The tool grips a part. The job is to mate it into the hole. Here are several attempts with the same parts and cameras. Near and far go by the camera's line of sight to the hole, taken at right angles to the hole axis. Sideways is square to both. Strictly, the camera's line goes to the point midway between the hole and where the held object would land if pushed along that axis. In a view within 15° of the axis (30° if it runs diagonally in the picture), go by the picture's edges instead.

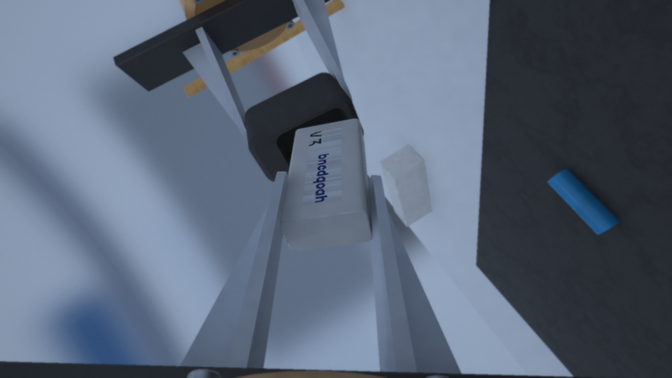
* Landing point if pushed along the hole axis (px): (328, 133)
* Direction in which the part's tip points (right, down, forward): [0.01, -0.66, 0.75]

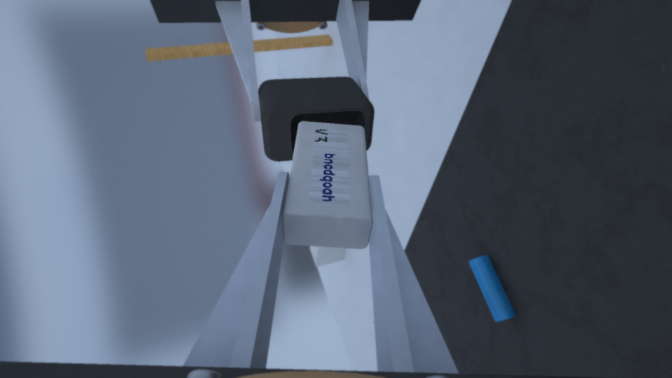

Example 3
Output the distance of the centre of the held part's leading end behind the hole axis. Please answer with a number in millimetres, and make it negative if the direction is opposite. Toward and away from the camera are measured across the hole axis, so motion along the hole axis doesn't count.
0
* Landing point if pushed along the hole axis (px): (328, 134)
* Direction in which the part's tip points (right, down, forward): [0.01, -0.66, 0.75]

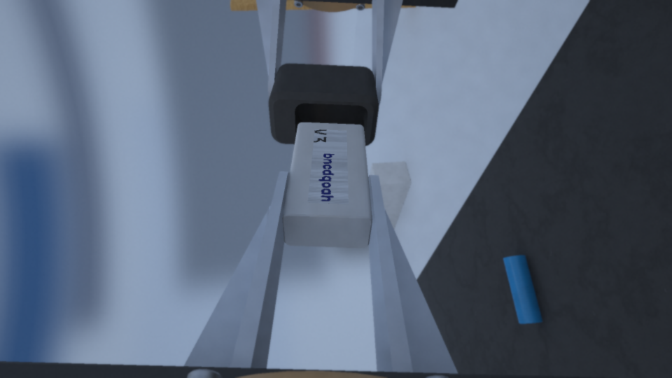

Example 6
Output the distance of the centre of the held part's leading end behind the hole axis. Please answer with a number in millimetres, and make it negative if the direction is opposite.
0
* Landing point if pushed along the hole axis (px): (331, 123)
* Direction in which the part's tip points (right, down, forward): [0.01, -0.66, 0.75]

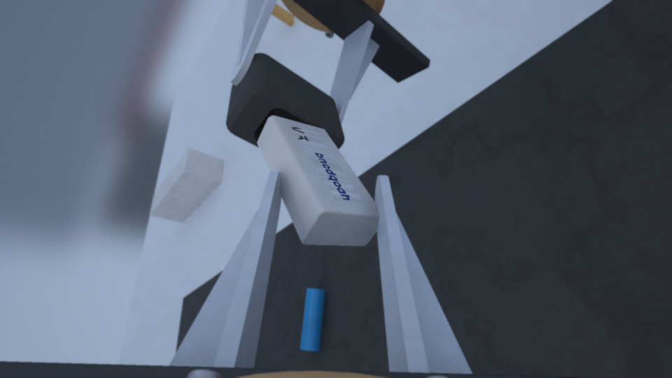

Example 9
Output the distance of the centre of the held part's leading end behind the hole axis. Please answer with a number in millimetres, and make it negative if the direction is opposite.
-4
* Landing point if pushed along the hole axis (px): (291, 131)
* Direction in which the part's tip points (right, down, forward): [-0.40, -0.65, 0.64]
